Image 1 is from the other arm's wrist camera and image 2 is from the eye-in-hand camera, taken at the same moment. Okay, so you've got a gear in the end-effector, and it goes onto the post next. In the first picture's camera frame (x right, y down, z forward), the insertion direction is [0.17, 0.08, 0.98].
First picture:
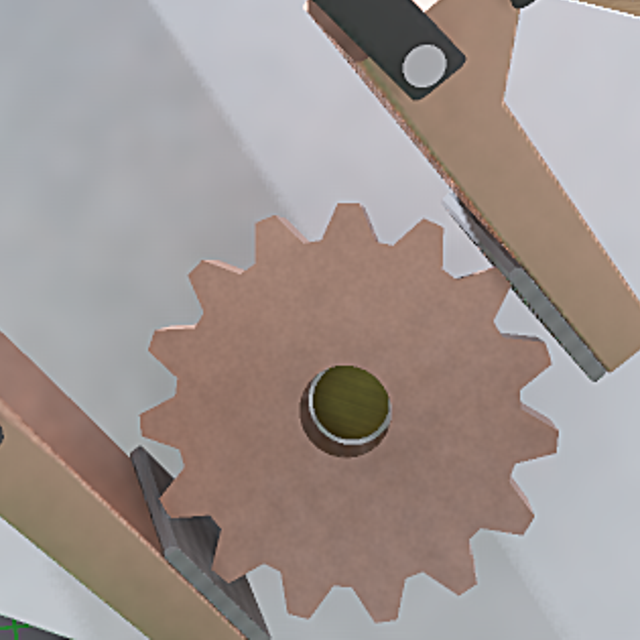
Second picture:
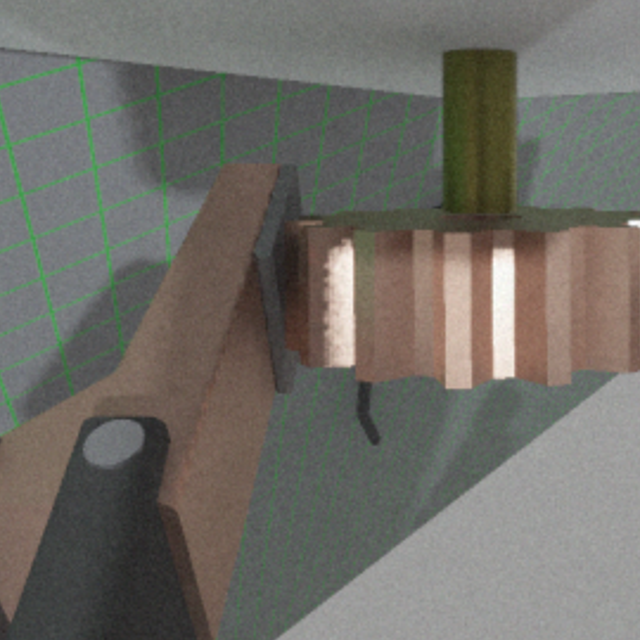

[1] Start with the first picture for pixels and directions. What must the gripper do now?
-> It's lined up and straight, so slide it straight on.
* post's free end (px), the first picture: (350, 401)
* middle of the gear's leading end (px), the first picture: (351, 401)
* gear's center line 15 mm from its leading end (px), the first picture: (345, 411)
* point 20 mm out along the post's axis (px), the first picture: (340, 415)
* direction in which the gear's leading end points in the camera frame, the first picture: [0.16, 0.08, 0.98]
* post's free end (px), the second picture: (479, 211)
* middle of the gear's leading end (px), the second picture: (480, 216)
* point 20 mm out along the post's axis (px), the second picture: (479, 372)
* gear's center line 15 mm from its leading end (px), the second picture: (481, 337)
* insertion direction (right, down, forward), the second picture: [0.00, -1.00, 0.00]
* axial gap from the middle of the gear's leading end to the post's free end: 1 mm
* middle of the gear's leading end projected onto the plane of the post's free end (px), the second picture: (480, 211)
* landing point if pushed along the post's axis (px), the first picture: (351, 400)
